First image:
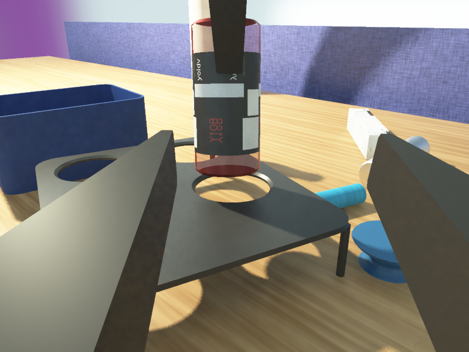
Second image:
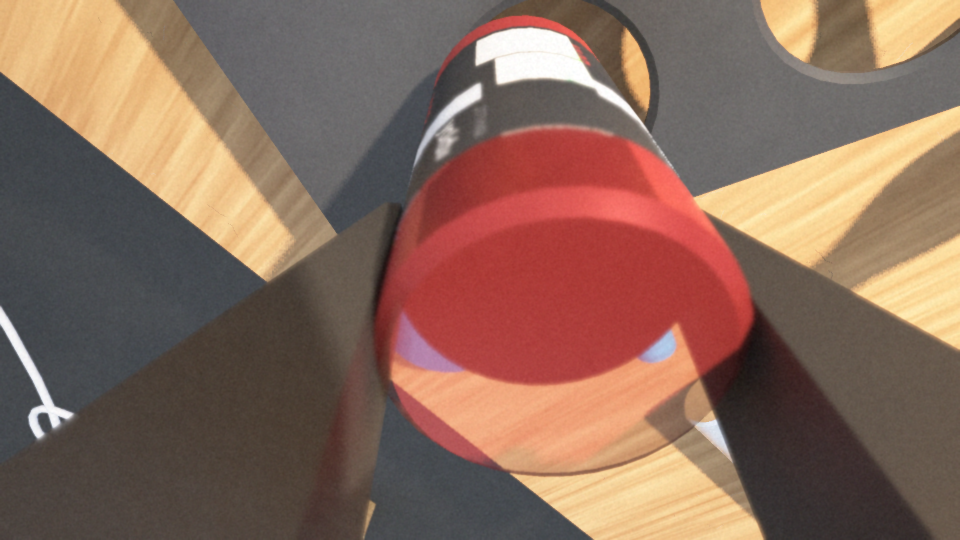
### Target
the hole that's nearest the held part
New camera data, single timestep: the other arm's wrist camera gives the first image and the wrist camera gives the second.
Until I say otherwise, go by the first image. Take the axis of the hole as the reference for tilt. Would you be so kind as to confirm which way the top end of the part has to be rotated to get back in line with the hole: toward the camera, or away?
Toward
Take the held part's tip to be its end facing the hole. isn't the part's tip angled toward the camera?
yes
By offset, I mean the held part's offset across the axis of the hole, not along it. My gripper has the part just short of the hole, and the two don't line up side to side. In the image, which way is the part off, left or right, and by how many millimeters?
Left, 3.1 mm
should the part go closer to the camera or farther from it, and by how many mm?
farther from the camera, 6.6 mm
